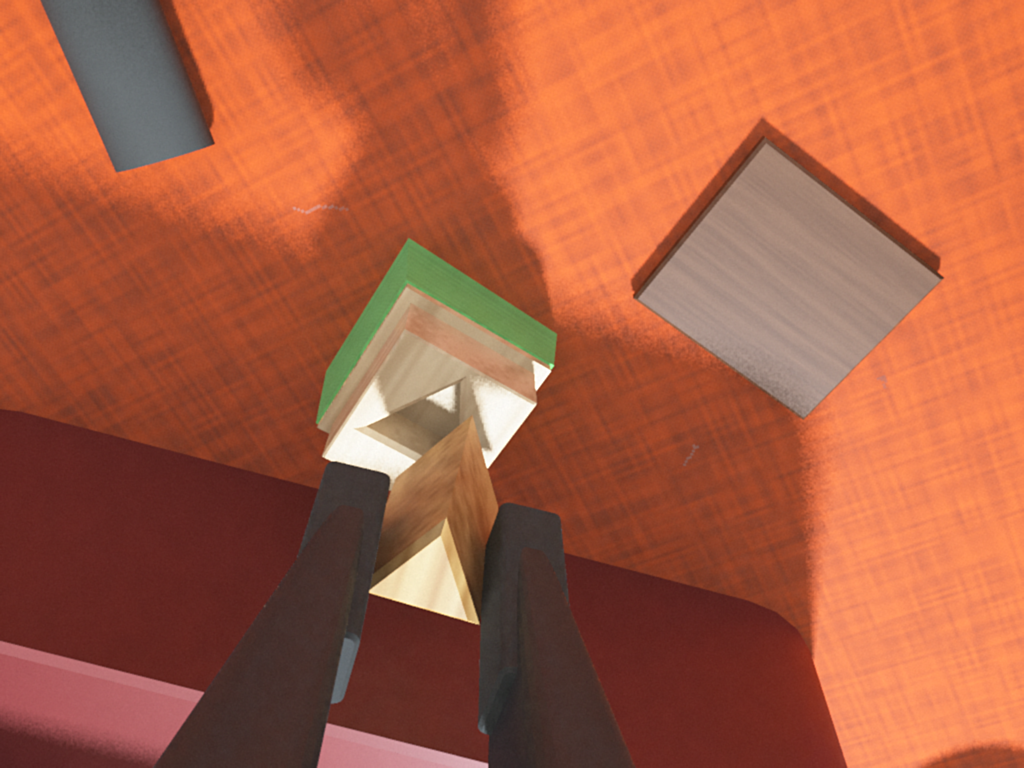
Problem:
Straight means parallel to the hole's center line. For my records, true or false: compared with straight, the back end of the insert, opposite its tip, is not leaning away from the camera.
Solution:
True
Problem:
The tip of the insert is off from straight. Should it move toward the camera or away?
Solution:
toward
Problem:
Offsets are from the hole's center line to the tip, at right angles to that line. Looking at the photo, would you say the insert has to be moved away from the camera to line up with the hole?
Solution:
No
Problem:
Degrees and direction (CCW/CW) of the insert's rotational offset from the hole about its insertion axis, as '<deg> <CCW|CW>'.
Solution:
16 CCW
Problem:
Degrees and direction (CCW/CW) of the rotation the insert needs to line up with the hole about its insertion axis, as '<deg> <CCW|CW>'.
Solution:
16 CW
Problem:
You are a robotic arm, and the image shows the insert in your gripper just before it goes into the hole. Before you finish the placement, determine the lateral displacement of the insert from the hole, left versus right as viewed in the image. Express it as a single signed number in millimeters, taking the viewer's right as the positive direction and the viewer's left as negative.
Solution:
+5.3 mm
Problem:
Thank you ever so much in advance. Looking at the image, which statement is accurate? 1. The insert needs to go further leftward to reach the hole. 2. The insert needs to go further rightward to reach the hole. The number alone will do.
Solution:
1
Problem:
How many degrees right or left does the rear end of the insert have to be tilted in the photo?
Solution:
5° right.
